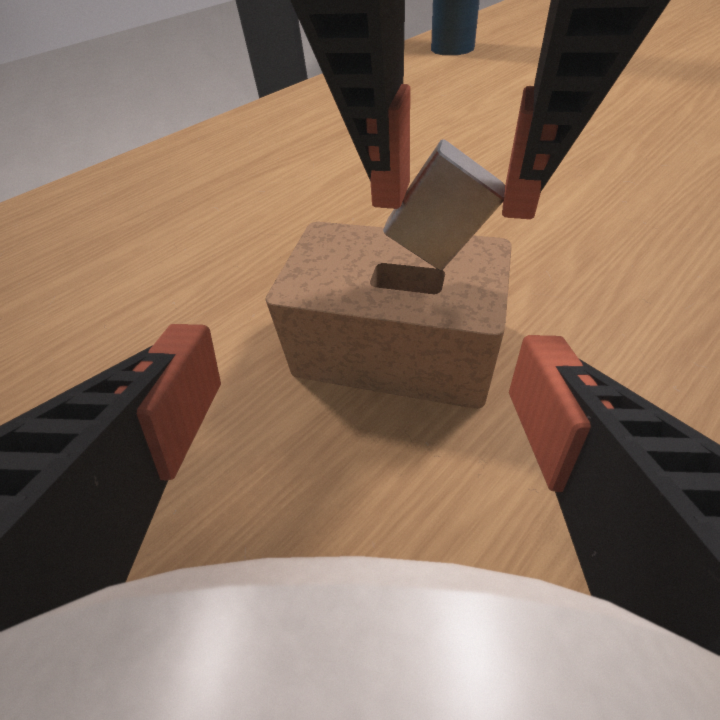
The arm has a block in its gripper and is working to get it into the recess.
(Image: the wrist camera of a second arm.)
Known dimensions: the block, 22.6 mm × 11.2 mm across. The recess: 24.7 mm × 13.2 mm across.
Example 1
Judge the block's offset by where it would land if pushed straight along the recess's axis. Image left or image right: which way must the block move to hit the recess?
Image left
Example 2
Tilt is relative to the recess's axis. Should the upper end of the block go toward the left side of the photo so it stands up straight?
Yes
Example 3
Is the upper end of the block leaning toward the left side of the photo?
No
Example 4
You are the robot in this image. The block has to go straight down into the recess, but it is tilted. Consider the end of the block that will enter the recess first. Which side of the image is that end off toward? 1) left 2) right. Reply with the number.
1
